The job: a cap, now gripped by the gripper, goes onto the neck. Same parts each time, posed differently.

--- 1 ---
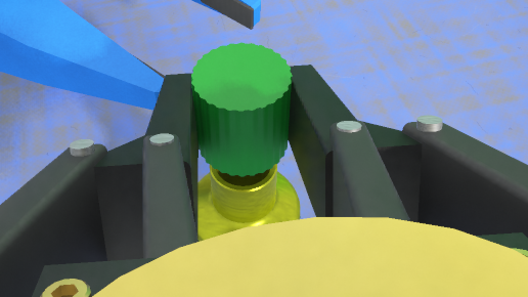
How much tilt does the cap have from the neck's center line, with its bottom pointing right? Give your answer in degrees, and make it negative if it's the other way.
0
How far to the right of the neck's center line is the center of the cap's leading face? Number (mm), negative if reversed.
0
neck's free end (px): (243, 163)
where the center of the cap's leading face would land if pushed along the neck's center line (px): (243, 163)

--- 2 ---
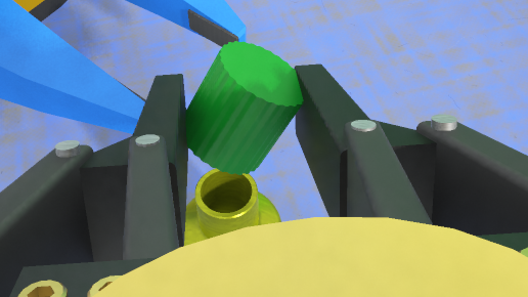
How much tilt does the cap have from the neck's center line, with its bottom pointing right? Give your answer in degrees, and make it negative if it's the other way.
-30
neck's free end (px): (226, 190)
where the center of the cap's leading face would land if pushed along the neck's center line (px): (226, 197)

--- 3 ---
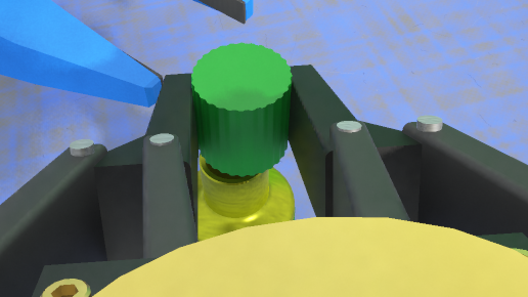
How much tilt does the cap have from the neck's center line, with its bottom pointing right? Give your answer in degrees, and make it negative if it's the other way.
-2
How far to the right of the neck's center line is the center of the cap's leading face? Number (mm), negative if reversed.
3
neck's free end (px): (233, 156)
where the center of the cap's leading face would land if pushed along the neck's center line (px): (243, 153)

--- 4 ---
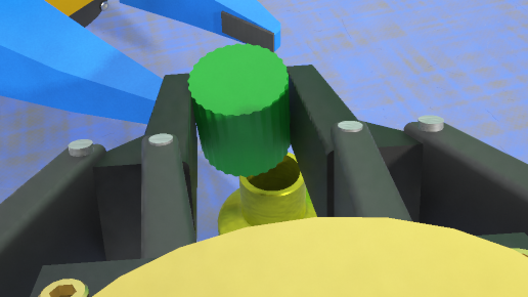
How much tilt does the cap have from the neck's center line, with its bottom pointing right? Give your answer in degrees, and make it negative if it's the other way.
2
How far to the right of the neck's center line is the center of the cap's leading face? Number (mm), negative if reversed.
-7
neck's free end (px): (272, 170)
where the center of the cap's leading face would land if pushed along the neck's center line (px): (247, 174)

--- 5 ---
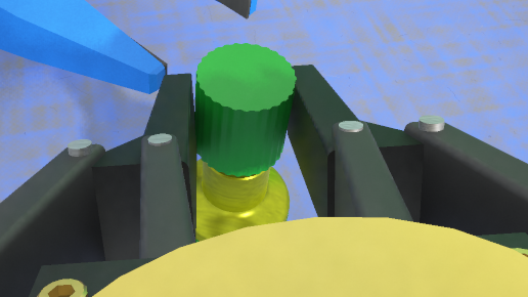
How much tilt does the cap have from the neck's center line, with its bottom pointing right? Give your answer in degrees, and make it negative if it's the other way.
0
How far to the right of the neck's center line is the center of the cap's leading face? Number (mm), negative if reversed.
0
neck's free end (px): (237, 151)
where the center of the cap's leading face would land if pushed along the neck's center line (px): (237, 152)

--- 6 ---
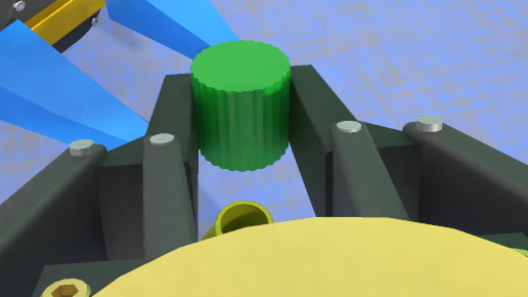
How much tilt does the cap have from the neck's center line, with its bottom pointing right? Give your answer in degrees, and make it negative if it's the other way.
1
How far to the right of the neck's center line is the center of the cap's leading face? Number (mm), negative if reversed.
0
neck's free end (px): (244, 224)
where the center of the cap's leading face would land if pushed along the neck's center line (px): (244, 232)

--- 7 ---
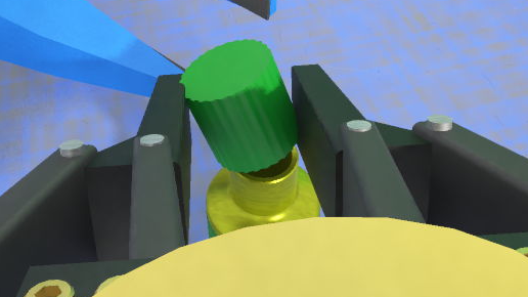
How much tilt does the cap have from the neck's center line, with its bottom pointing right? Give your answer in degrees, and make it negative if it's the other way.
20
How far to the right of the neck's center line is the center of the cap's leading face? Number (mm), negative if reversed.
-2
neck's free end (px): (263, 155)
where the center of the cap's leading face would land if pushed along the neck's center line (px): (257, 155)

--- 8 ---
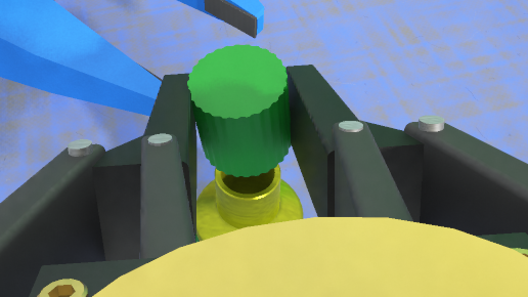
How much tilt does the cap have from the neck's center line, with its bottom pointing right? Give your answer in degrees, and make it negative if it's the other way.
5
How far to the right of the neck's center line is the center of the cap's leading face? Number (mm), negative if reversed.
0
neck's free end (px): (247, 171)
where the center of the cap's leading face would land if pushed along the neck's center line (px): (247, 171)
